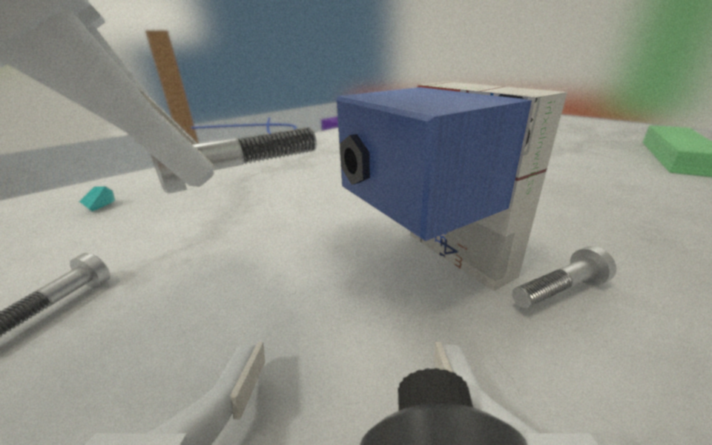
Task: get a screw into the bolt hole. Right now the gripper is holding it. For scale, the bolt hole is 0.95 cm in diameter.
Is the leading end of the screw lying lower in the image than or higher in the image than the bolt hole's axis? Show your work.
Tip at (312, 139), bolt hole at (350, 161)
Gap along the axis ≈ 13.7 mm
Pushed straight in, it lands at (349, 132)
Its miss has a component of 27.9 px up in the image
Scale that way ≈ 2.96 px/mm
Offset = 27.9 / 2.96 = 9.4 mm
Answer: Higher
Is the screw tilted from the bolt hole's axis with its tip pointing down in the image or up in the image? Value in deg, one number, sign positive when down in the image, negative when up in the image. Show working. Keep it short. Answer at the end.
Tip at (312, 139)
30 mm back along its center line: (212, 156)
If it were straight, that would be at (212, 156)
The difference has a component of 0.2 px down in the image
At about 3.75 px/mm, that's 0.2 / 3.75 = 0.1 mm
Its rear end leans asin(0.1 / 30) = 0° that way
Answer: 0
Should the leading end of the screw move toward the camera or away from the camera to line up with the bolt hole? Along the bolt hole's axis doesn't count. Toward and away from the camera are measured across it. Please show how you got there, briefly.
Tip at (312, 139), bolt hole at (350, 161)
Gap along the axis ≈ 13.7 mm
Pushed straight in, it lands at (349, 132)
Its miss has a component of 3.9 px toward the camera
Scale that way ≈ 1.34 px/mm
Offset = 3.9 / 1.34 = 2.9 mm
Answer: Away
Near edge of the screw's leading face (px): (316, 137)
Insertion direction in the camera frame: [0.85, -0.27, 0.44]
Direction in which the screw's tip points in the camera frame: [0.85, -0.27, 0.45]
